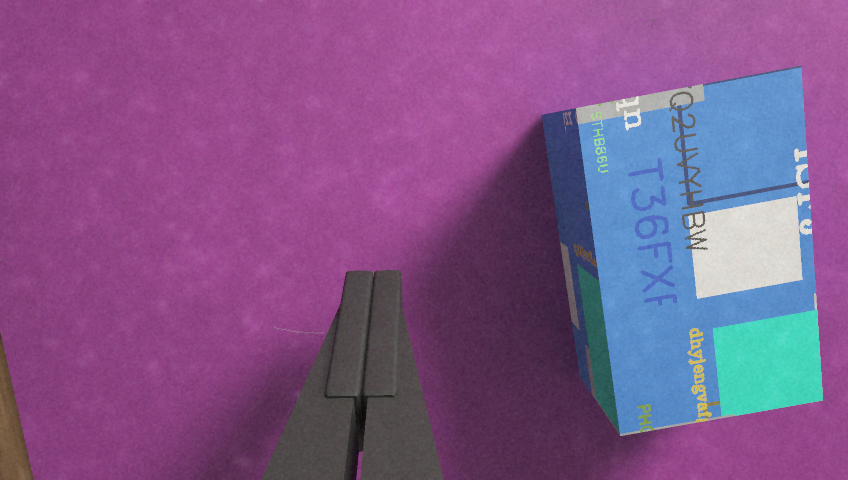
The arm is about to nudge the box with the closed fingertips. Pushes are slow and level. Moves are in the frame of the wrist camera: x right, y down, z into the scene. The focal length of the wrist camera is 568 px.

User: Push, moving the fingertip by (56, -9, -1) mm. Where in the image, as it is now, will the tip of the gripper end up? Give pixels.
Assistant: (633, 255)

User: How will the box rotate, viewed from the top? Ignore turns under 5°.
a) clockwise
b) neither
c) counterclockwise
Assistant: b
